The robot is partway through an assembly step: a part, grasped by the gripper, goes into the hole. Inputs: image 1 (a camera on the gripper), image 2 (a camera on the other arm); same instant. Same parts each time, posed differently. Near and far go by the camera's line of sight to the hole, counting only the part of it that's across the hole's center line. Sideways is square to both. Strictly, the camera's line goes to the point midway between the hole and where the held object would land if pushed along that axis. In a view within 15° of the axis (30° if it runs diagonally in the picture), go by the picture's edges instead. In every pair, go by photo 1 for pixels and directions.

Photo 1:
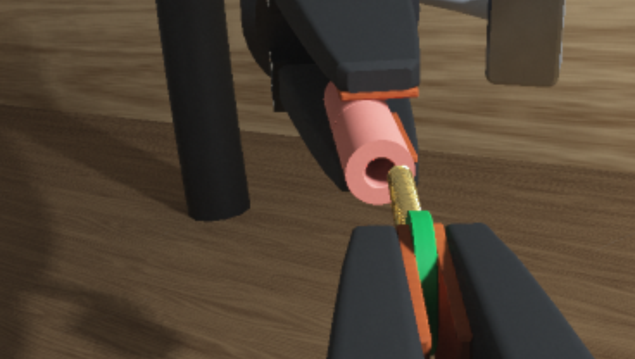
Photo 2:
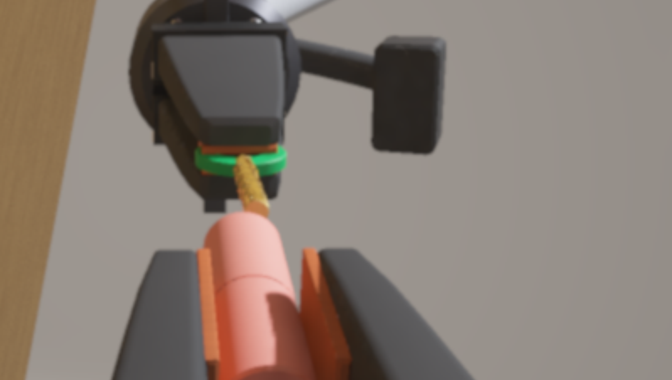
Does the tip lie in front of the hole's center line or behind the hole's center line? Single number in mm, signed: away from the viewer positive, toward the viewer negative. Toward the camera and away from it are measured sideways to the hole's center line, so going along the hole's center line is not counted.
-2.8
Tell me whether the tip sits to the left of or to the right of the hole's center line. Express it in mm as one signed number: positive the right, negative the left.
3.2
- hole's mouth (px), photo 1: [380, 172]
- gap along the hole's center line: 10.8 mm

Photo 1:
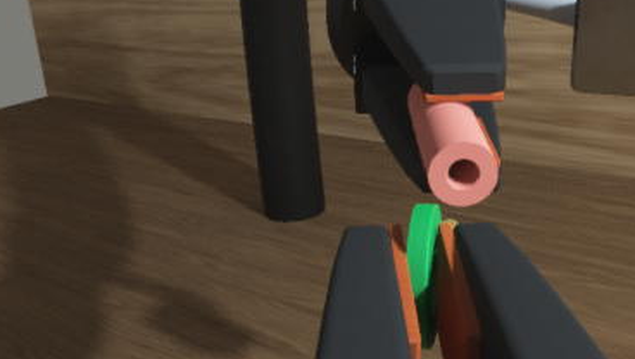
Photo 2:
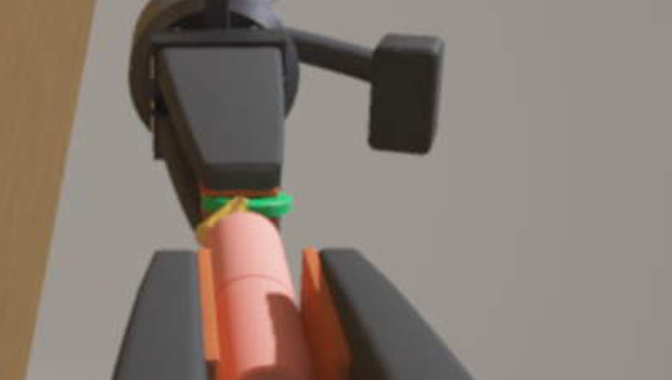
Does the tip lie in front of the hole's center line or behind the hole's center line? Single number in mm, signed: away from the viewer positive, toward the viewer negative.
4.3
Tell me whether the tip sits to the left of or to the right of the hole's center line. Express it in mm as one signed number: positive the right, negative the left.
-6.0
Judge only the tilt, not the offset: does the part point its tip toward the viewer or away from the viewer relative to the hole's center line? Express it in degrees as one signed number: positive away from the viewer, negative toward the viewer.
20.3
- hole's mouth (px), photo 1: [463, 174]
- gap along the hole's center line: 13.4 mm

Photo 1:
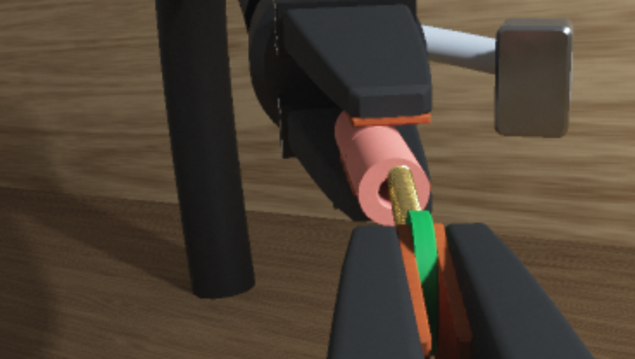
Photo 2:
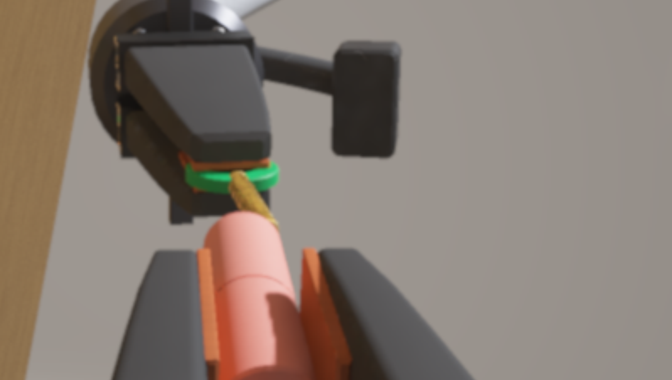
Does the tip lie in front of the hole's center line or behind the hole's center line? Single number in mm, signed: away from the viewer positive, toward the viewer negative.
-4.6
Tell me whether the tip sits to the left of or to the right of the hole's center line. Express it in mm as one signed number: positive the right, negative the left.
2.4
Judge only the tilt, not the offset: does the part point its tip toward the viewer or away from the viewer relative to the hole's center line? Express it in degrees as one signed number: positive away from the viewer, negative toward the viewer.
-3.1
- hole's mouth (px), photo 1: [394, 192]
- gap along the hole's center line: 6.1 mm

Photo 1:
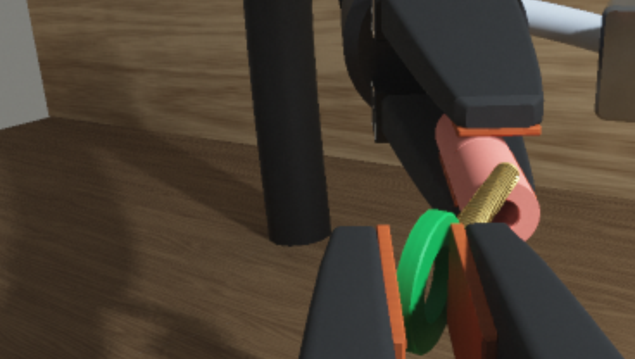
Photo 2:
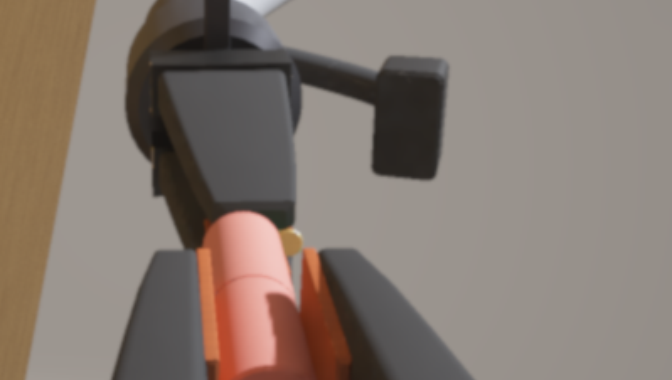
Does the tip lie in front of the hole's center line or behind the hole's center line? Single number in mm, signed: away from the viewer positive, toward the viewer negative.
-8.0
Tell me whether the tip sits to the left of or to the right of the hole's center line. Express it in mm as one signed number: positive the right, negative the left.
4.1
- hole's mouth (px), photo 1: [502, 215]
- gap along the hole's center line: 1.2 mm

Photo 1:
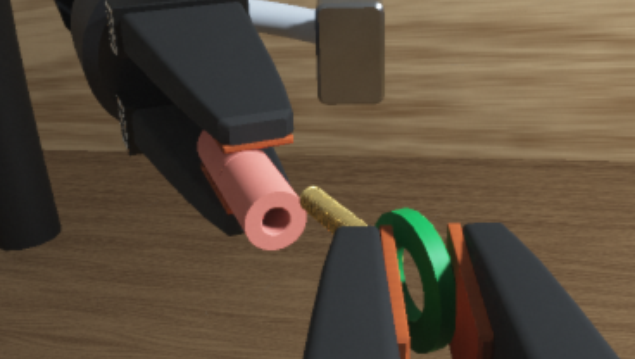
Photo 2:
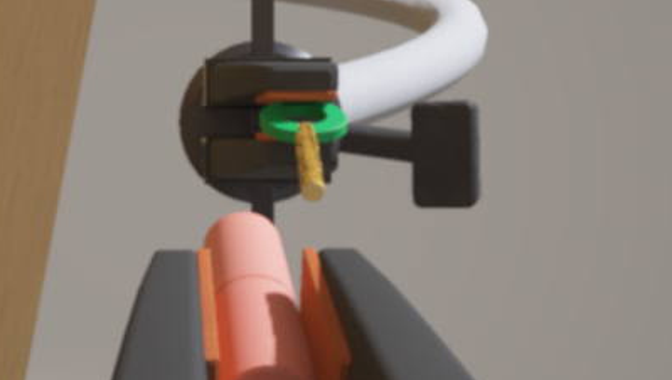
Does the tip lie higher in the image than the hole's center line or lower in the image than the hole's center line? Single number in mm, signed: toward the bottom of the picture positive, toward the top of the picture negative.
-16.7
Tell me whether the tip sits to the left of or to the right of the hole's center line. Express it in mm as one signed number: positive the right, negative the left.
-0.5
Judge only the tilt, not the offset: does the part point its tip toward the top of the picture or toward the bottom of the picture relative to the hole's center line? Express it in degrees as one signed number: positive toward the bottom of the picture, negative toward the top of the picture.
5.0
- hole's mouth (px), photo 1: [276, 221]
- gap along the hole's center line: 25.0 mm
